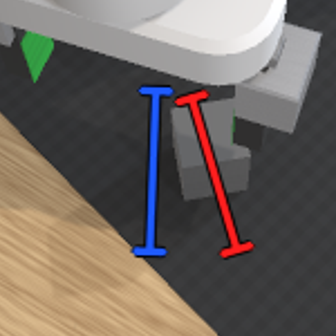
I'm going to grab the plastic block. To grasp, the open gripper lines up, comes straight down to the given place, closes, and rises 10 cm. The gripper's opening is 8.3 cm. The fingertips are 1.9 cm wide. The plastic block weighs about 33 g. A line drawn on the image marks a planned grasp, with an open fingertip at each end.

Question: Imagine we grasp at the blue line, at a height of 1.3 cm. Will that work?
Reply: No.
